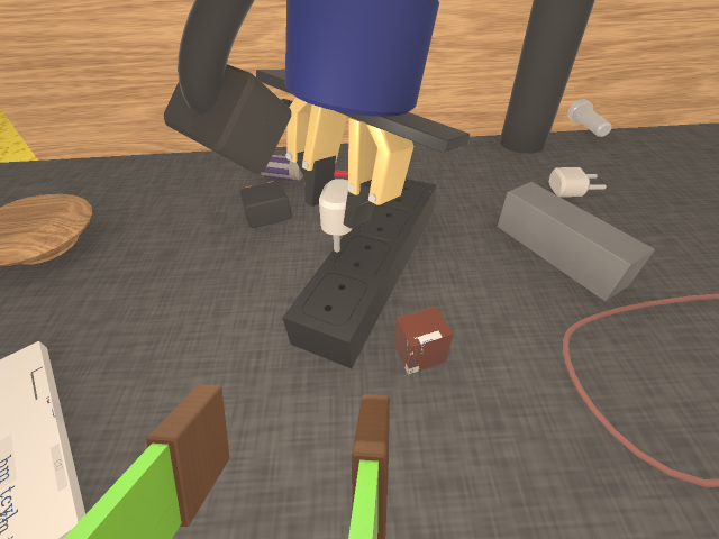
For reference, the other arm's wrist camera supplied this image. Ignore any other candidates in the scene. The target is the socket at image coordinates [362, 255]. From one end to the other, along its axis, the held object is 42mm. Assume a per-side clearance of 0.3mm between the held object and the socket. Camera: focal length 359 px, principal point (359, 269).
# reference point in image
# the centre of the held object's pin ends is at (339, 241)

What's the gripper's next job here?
Tilt the held object's tail end 3° left, pivoting on its tip. Twist it 15° clockwise, as seen from its tail end. Shift the held object 15 mm right and 9 mm toward the camera. Then slide it straight in.
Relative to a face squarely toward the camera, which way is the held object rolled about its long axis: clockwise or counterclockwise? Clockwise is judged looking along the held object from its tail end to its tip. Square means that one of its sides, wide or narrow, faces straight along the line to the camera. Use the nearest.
Clockwise
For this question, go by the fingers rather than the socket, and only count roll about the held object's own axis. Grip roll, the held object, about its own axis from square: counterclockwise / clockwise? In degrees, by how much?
31° counterclockwise
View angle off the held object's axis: 48°
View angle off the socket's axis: 47°
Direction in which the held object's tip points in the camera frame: [-0.01, 0.69, 0.73]
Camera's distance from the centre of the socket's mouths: 25.4 cm
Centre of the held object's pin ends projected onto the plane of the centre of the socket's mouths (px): (340, 249)
